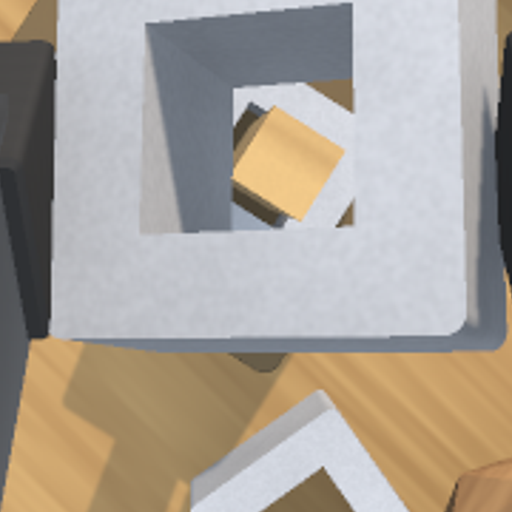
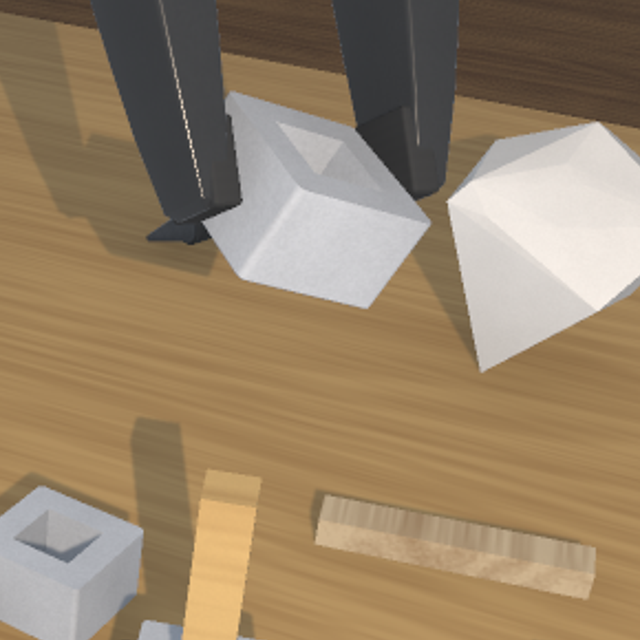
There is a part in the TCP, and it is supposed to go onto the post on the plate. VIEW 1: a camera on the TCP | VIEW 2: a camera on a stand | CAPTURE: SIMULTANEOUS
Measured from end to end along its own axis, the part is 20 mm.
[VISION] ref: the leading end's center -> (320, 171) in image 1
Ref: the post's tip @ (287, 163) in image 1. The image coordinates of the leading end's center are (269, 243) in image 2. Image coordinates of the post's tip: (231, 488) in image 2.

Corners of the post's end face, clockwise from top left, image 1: (274, 105), (345, 150), (300, 222), (229, 176)
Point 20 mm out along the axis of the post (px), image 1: (301, 161)
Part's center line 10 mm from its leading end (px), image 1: (285, 147)
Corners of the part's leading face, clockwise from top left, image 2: (171, 177), (297, 211), (370, 311), (238, 279)
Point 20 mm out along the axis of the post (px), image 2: (243, 404)
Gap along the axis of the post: 54.4 mm
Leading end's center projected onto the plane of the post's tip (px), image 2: (235, 483)
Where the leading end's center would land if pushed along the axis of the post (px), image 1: (276, 172)
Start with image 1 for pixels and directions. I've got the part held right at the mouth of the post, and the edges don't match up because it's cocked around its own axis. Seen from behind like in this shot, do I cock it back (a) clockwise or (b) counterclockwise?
a
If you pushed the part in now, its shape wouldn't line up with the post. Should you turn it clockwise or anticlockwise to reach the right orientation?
Turn it clockwise.
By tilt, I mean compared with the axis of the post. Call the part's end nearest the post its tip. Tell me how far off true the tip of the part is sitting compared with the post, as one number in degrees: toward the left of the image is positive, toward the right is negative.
-21.7°
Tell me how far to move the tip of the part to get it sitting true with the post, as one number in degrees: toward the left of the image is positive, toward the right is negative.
21.7°
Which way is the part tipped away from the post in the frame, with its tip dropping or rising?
dropping
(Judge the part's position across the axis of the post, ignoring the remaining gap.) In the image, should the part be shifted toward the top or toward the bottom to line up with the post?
Toward the top
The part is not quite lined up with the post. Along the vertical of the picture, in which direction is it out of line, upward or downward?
Downward
